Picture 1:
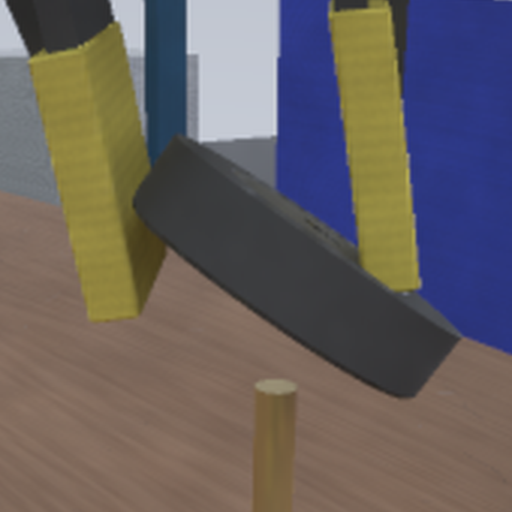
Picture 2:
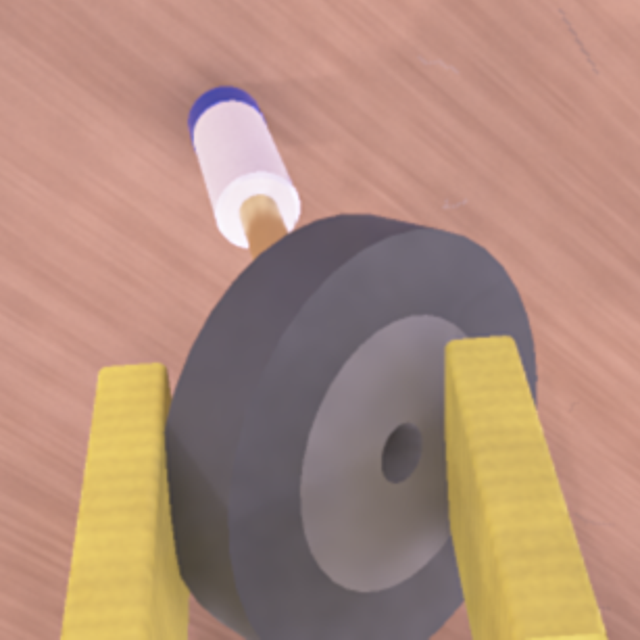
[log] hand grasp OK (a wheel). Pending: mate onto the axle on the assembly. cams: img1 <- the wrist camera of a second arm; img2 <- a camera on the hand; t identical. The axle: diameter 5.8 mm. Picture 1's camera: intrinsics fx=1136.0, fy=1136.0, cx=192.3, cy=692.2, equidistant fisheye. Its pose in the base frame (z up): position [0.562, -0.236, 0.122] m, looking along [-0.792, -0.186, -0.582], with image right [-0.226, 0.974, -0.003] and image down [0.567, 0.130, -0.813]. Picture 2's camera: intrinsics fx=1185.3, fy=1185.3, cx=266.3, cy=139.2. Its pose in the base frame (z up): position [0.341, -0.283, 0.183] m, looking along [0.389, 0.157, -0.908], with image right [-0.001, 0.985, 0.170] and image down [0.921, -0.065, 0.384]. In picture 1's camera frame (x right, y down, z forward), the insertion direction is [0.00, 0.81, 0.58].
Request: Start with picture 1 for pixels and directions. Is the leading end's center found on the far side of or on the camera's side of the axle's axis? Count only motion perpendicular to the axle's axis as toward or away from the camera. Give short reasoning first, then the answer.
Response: Picture 1: leading end at x=273, y=296, axle at x=276, y=386
Picture 2: leading end at x=326, y=421, axle at x=304, y=334
Let g be the gap along the axis, d the offset away from picture 1's camera, and s the offset to the right in picture 1
s ≈ -0.6 mm
In picture 1 it looks 11.9 mm out along the axis: 0.94 g + 0.34 d = 11.9
In picture 2 it looks 9.4 mm out along the axis: 0.56 g - 0.82 d + 0.13 s = 9.4
Solving: g = 13.5 mm, d = -2.3 mm
Final answer: camera's side
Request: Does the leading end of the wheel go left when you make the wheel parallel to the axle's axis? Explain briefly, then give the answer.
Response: Leading end at x=273, y=296
10 mm back along its center line: x=318, y=236
If it were straight, that would be at x=275, y=223
The difference has a component of 43.4 px right
At about 7.82 px/mm, that's 43.4 / 7.82 = 5.5 mm
Its back end leans asin(5.5 / 10) = 33° that way, so its leading end points left
Final answer: no
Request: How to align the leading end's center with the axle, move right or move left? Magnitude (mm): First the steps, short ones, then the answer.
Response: Leading end at x=273, y=296, axle at x=276, y=386
Gap along the axis ≈ 13.5 mm
Pushed straight on, it lands at x=271, y=392
Its miss has a component of 4.8 px left
Scale that way ≈ 7.36 px/mm
Offset = 4.8 / 7.36 = 0.7 mm
Final answer: right, 0.7 mm
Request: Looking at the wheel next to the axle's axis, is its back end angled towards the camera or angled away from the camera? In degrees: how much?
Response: away, 7°
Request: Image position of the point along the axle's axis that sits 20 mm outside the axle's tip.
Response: x=280, y=245
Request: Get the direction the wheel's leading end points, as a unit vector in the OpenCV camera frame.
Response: [-0.56, 0.71, 0.44]
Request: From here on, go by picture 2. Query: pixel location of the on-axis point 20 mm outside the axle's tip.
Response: x=343, y=440
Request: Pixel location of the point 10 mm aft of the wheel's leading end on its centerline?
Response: x=396, y=450
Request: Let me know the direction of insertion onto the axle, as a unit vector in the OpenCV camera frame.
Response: [-0.17, -0.38, 0.91]
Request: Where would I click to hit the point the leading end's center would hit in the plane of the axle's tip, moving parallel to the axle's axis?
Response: x=301, y=352
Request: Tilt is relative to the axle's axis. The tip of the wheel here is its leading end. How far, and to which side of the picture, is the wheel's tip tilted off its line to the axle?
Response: 34° to the left
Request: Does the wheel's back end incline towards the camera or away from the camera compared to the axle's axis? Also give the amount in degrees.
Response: towards, 1°
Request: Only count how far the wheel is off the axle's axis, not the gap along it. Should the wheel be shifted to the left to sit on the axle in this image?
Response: No
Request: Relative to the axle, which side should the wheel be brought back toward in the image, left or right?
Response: Right
